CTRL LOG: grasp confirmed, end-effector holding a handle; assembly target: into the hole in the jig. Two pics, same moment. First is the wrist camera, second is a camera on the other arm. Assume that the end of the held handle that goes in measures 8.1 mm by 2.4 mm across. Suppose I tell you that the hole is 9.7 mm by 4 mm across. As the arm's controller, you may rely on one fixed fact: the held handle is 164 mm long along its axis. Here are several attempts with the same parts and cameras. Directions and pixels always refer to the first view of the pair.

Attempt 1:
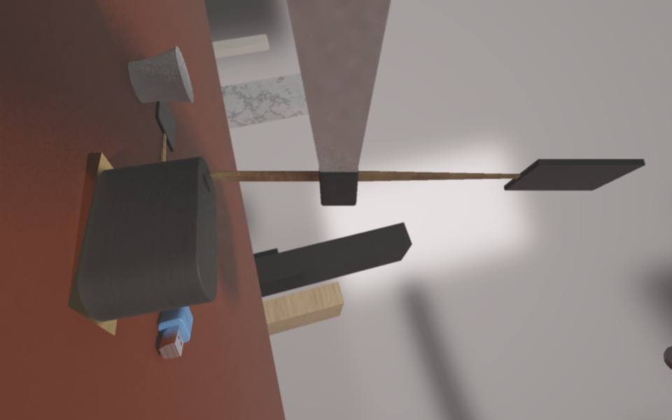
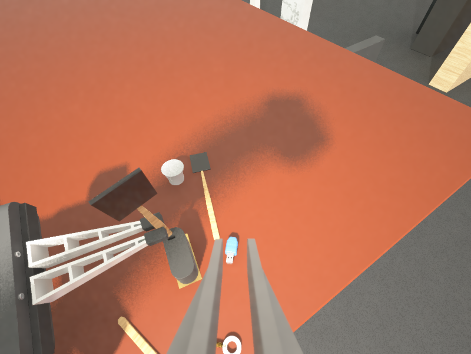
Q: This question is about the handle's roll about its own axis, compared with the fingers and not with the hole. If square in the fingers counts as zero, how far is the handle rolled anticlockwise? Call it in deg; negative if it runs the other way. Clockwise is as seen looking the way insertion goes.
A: 20
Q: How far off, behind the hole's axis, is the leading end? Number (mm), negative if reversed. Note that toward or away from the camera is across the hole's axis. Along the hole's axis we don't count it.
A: 1.5
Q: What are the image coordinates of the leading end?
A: (212, 176)
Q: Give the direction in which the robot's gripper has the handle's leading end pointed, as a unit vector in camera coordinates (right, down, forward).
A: [-1.00, 0.00, 0.00]

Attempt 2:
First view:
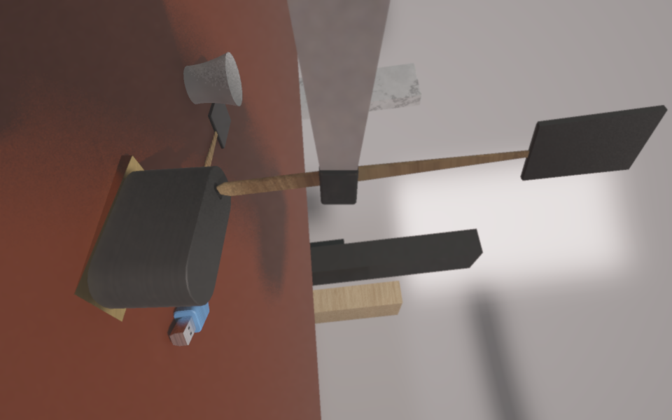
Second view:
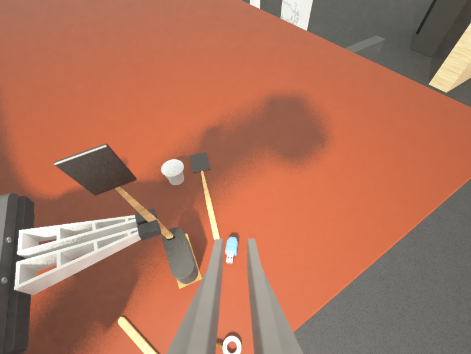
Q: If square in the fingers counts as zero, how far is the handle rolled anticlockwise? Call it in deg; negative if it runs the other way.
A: 0
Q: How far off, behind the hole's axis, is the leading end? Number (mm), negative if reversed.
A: 0.2
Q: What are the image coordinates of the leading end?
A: (219, 190)
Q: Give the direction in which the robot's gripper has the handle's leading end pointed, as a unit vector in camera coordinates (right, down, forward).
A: [-0.98, 0.10, 0.16]

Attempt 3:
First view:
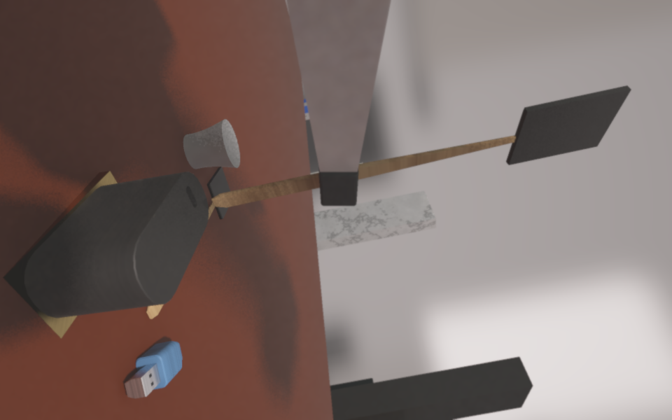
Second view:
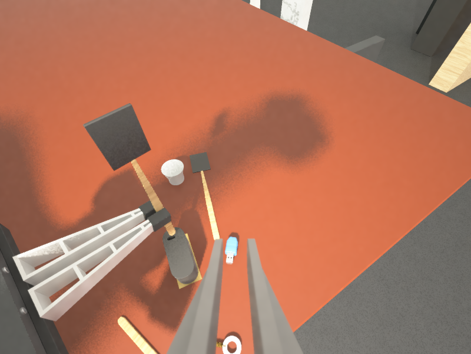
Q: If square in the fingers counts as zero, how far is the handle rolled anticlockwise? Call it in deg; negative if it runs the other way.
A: 0
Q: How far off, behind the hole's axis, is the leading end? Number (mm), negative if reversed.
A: 2.2
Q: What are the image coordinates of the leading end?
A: (214, 202)
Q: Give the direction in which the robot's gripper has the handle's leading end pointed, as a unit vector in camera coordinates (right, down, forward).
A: [-0.98, 0.21, 0.01]

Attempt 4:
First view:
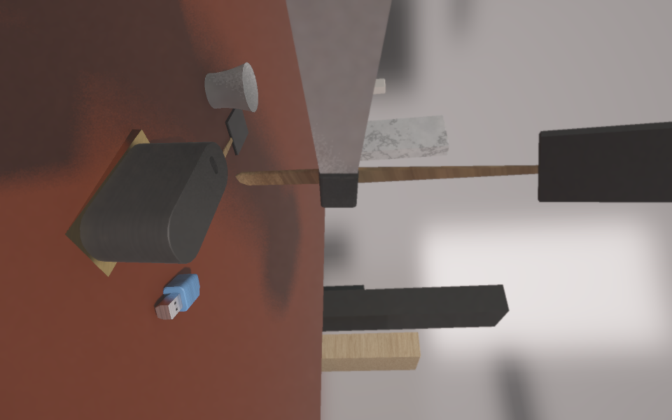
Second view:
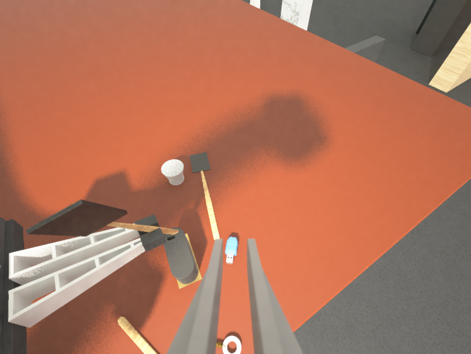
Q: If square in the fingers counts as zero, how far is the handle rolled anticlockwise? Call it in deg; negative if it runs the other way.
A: -6
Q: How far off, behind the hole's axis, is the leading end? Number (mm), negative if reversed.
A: 5.8
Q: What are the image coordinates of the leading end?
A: (238, 178)
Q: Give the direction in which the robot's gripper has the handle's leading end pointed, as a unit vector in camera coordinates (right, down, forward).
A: [-0.89, -0.01, 0.46]

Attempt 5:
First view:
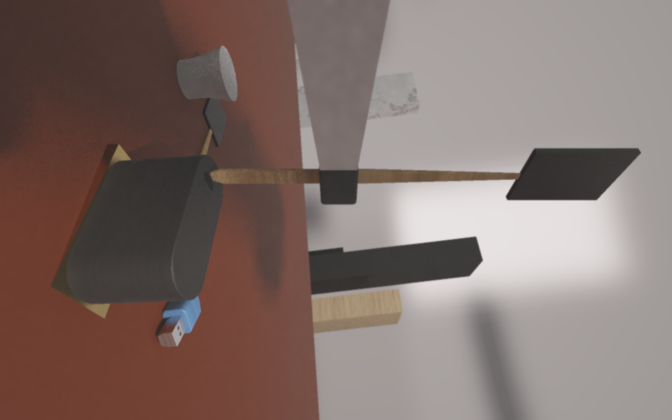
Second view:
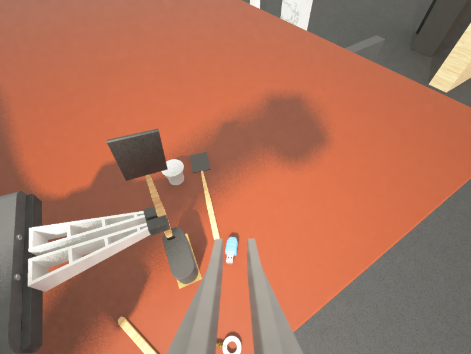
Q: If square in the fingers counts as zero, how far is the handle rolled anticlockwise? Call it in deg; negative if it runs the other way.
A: 0
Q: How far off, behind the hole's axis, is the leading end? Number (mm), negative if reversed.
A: 0.2
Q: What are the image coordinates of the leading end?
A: (212, 176)
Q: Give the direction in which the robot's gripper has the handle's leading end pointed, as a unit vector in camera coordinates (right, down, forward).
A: [-1.00, 0.00, 0.00]
